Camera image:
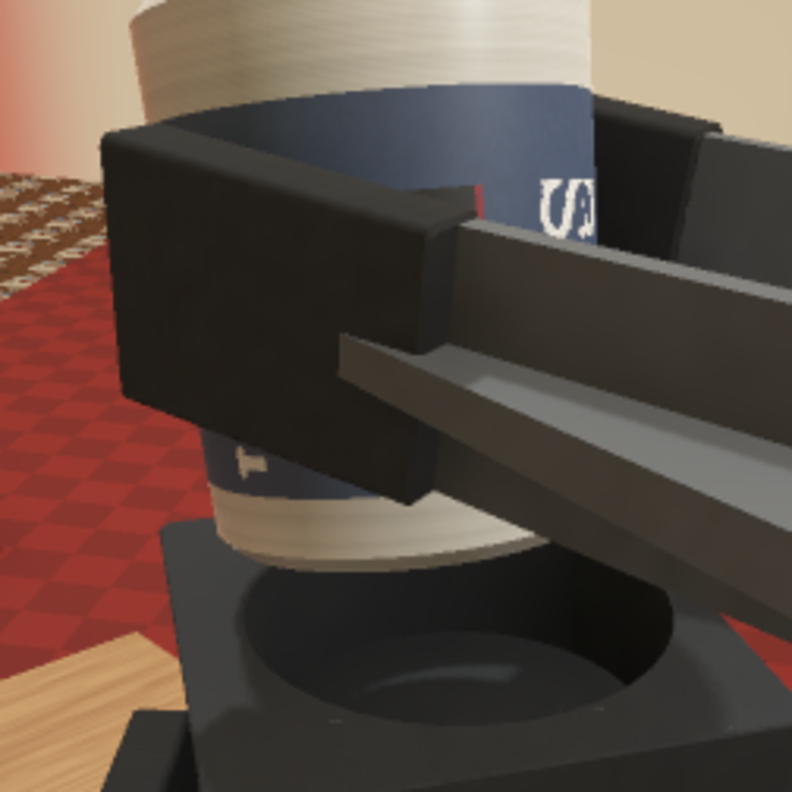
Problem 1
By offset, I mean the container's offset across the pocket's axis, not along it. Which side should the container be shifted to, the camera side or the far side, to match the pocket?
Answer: The camera side, 4 mm.
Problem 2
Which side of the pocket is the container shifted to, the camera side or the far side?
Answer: The far side, 4 mm.
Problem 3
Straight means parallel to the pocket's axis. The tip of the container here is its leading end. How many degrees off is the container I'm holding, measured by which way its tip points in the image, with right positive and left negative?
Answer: 5°
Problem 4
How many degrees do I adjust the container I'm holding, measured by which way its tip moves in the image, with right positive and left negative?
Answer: -5°
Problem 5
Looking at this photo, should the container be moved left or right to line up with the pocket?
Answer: It should be moved right.
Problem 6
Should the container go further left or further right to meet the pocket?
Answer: right
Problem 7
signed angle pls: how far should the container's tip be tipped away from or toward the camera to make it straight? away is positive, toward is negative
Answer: +12°
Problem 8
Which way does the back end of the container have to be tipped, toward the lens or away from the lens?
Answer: Toward the lens
